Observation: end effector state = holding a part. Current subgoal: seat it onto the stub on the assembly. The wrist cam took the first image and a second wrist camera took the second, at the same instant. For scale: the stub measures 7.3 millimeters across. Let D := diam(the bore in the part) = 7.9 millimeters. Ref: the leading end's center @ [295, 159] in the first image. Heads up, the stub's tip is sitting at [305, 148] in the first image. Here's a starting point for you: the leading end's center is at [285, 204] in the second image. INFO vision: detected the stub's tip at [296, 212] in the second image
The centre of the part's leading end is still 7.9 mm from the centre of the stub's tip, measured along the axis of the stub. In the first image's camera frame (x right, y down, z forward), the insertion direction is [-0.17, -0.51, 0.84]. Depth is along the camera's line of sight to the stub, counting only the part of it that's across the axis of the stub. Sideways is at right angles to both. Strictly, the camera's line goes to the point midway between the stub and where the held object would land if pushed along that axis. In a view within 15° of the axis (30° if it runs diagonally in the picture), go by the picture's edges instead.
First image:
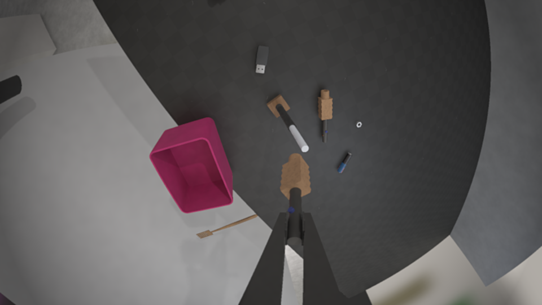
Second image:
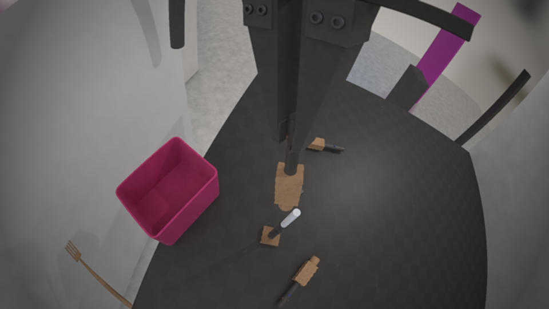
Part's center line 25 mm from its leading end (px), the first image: [295, 174]
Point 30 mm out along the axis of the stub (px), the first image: [315, 166]
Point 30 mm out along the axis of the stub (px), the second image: [307, 201]
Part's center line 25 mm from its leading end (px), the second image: [288, 188]
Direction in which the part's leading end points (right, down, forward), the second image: [-0.02, 0.69, 0.72]
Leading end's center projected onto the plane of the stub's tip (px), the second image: [283, 207]
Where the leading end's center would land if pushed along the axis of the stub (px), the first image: [293, 154]
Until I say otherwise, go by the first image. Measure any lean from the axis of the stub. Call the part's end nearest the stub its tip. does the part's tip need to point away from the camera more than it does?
no
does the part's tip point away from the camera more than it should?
yes
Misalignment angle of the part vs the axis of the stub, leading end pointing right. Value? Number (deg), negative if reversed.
12.9
